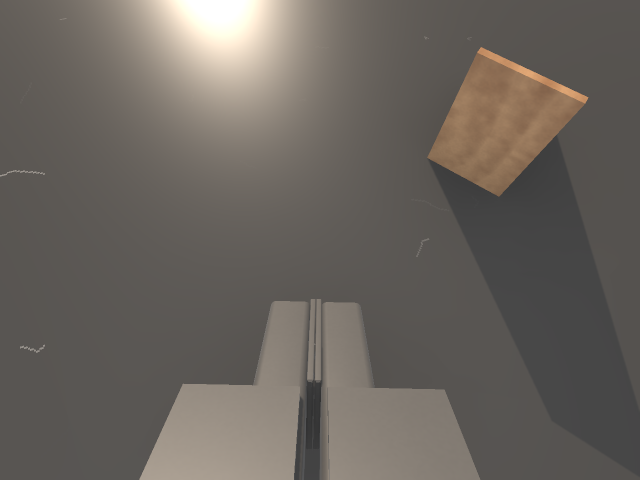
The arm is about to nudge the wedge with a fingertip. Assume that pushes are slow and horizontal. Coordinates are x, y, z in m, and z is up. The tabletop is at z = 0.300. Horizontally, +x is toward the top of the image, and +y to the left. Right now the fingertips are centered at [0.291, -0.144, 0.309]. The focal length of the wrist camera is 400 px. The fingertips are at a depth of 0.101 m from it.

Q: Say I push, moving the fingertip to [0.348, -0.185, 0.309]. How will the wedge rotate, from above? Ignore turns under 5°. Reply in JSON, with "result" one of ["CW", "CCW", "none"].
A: {"result": "CW"}
